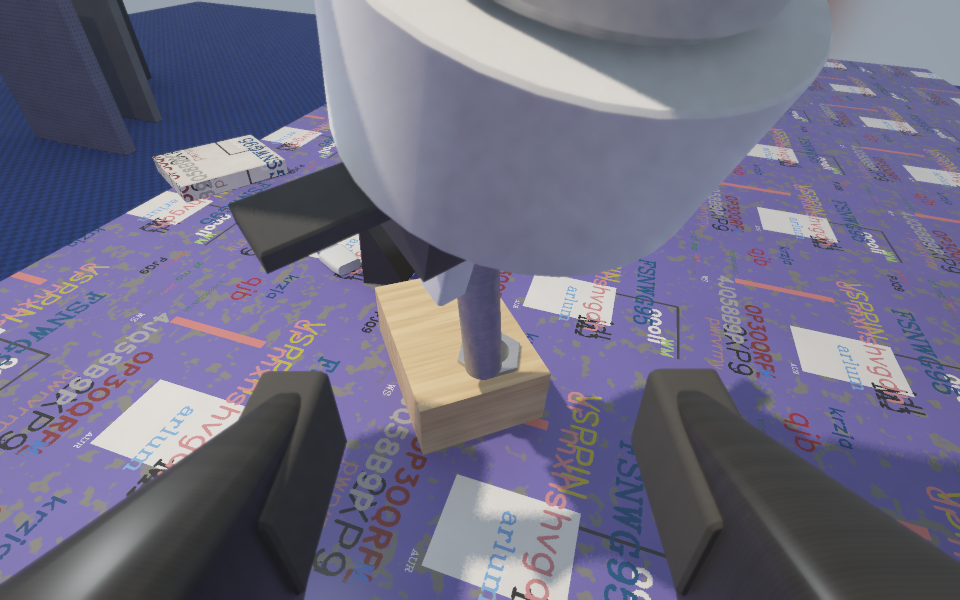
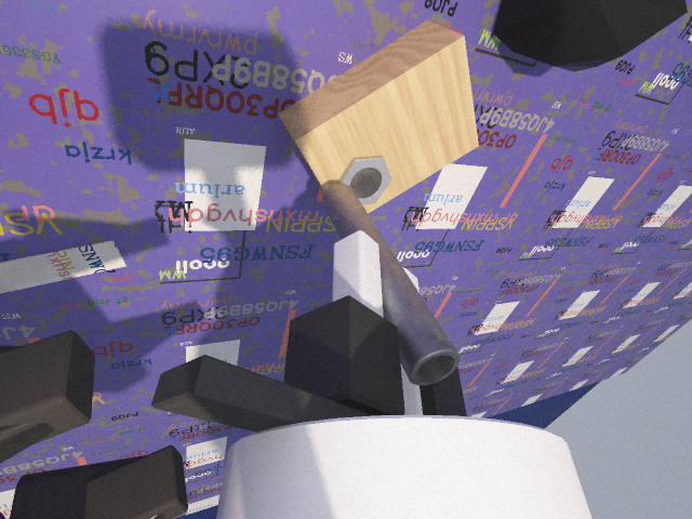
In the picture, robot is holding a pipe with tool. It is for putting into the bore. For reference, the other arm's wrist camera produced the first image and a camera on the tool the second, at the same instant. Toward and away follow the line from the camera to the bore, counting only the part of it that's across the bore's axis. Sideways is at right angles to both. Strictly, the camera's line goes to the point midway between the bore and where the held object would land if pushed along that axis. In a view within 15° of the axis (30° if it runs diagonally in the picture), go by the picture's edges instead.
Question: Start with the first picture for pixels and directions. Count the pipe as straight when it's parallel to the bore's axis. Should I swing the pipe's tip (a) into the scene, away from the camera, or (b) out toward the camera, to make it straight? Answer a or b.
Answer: b

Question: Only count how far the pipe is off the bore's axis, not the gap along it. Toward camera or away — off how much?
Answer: 18 mm toward the camera.

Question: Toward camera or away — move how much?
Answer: 18 mm away from the camera.

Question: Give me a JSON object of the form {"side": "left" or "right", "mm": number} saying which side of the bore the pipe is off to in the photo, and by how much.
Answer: {"side": "left", "mm": 2}

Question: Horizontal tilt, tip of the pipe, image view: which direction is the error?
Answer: Right

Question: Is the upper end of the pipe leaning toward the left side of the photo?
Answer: Yes

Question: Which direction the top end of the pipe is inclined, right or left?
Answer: It is inclined to the left.
